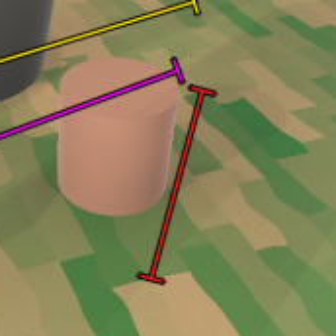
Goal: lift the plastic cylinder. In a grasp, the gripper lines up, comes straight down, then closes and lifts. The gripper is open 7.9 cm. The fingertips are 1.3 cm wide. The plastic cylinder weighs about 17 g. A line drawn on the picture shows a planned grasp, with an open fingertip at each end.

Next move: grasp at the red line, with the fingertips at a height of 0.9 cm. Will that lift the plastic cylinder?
No
